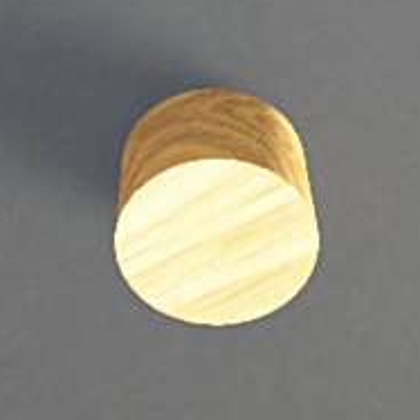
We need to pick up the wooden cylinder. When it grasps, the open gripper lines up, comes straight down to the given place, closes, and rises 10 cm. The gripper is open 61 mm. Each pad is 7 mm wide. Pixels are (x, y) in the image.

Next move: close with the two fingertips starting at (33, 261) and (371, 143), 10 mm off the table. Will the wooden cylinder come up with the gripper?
Yes.
